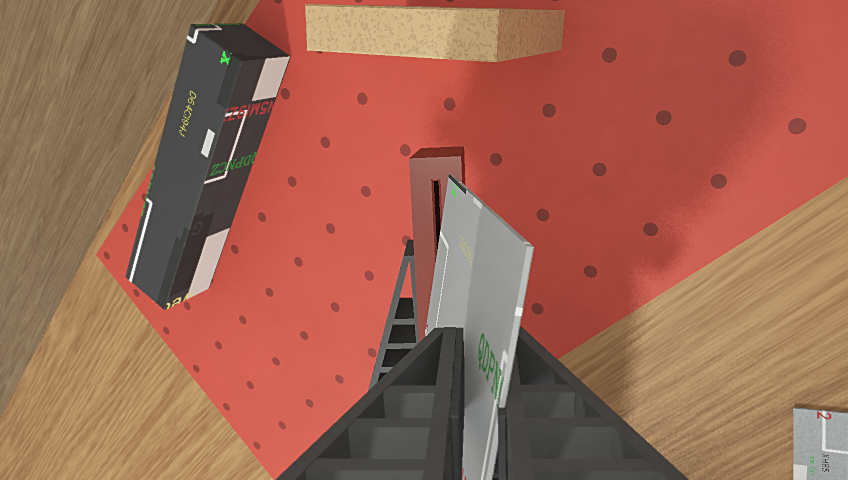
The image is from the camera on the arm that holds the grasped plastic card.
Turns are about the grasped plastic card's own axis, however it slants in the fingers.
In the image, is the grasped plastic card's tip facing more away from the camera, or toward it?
away
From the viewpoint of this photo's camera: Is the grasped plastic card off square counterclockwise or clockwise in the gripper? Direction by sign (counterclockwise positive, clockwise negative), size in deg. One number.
-10
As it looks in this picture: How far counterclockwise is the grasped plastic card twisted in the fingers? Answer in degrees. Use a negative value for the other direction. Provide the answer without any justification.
-10
